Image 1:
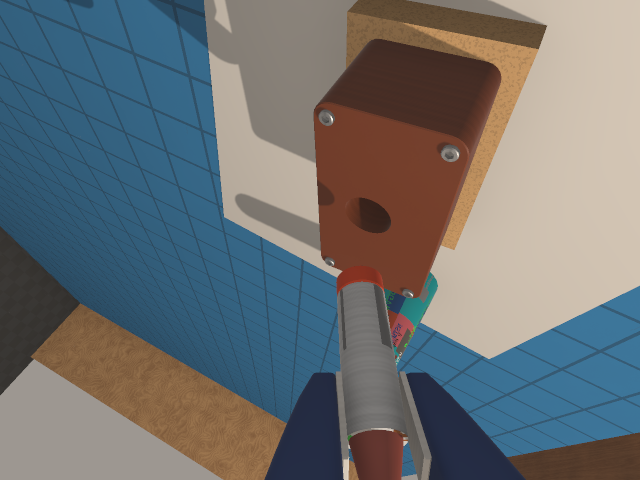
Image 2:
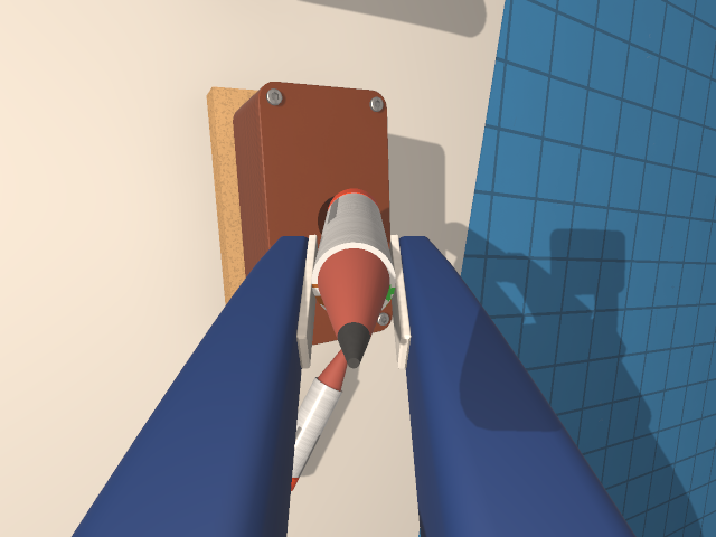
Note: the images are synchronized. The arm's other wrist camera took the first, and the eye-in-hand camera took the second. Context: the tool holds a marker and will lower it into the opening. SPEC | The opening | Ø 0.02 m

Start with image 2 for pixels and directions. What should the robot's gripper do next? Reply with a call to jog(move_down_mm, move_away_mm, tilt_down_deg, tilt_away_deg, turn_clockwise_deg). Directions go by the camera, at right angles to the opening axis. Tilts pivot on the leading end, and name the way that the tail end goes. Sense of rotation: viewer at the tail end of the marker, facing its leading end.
jog(2.7, 8.3, -14, 27, 0)
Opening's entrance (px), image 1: [367, 216]
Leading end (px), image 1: [358, 279]
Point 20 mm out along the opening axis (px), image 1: [346, 253]
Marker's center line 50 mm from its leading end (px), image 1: [373, 414]
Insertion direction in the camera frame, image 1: [0.46, -0.73, 0.51]
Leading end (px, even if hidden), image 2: [353, 213]
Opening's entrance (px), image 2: [341, 220]
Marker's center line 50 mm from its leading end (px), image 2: [353, 269]
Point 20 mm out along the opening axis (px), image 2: [366, 222]
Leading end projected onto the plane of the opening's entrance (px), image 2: [321, 212]
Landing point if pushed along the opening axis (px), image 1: [385, 228]

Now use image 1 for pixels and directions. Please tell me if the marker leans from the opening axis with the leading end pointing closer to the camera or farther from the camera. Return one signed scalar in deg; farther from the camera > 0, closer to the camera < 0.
19

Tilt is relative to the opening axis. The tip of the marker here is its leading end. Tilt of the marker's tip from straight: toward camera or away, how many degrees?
Away, 19°
